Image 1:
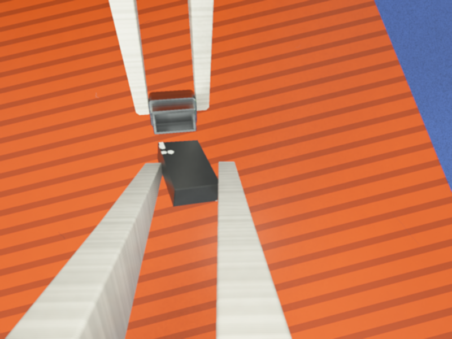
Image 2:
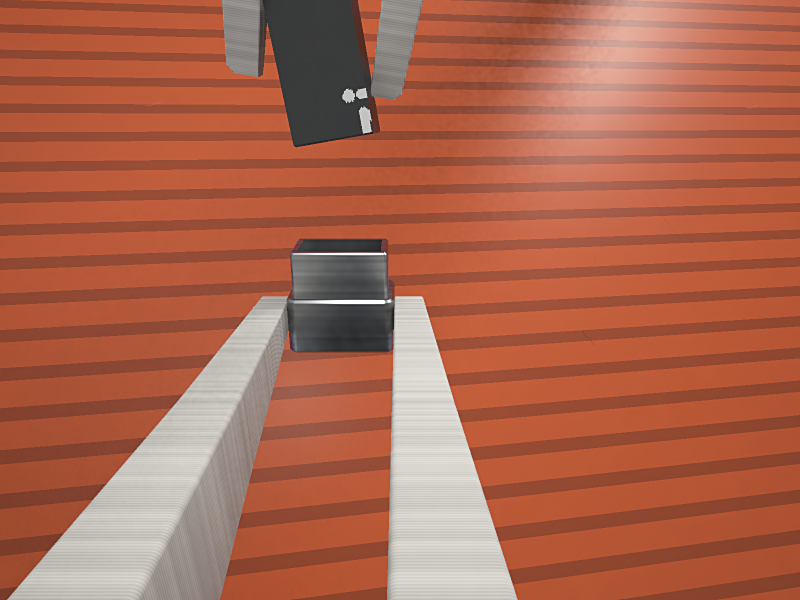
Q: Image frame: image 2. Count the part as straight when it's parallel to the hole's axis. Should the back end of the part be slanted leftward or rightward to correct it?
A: It should be slanted rightward.
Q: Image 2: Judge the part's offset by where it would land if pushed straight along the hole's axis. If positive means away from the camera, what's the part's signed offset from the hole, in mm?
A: +2.1 mm
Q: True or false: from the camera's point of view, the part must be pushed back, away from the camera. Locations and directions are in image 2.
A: False
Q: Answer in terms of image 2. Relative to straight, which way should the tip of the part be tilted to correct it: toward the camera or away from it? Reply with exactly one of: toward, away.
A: away
